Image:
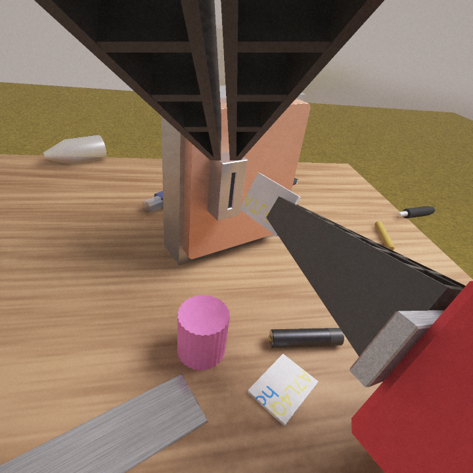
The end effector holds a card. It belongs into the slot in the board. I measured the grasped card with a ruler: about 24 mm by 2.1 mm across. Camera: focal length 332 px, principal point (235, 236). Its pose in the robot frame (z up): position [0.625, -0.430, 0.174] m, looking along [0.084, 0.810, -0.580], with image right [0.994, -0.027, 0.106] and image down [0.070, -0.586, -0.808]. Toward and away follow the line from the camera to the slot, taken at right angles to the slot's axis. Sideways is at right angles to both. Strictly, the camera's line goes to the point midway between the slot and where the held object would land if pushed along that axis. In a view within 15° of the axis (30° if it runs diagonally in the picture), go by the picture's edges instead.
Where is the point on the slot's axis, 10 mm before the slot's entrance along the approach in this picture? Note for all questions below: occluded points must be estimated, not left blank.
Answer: (241, 199)
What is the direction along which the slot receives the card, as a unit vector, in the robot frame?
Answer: [-0.52, 0.86, 0.00]
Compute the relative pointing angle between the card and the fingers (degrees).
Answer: 5°
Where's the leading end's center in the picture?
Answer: (249, 191)
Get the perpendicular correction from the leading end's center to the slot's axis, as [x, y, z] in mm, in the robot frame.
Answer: [-2.5, -1.5, -6.3]
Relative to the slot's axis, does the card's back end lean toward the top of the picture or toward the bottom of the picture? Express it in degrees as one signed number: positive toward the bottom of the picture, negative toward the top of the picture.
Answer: -4
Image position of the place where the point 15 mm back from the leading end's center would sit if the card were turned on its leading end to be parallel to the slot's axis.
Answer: (264, 203)
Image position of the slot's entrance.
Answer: (232, 191)
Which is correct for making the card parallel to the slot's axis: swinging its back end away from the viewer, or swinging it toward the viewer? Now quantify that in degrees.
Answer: Toward, 4°
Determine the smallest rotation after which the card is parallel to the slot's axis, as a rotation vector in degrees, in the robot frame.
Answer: [0, 0, -5]
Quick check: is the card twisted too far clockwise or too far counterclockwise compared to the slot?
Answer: clockwise
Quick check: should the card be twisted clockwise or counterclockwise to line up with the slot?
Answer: counterclockwise
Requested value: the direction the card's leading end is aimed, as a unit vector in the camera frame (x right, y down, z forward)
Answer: [-0.61, -0.50, 0.61]
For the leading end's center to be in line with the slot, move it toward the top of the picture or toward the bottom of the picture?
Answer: Down
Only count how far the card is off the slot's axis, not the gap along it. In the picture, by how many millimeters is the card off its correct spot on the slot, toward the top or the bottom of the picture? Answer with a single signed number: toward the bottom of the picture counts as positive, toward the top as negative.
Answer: -6.7 mm
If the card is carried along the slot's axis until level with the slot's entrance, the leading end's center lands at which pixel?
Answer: (237, 181)
